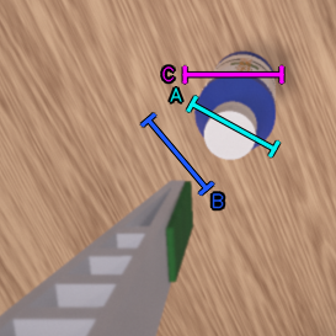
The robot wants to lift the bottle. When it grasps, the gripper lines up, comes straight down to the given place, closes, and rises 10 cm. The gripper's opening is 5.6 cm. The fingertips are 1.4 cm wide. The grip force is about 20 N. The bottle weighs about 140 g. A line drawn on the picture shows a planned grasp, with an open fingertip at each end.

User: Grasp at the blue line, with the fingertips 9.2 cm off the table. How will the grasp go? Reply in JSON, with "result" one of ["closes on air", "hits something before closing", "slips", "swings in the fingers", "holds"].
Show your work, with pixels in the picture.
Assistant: Open fingertips: (148, 119) and (206, 188)
Way in: clear.
Between the pads: nothing. They close 1.6 cm to the side of it.
Answer: {"result": "closes on air"}
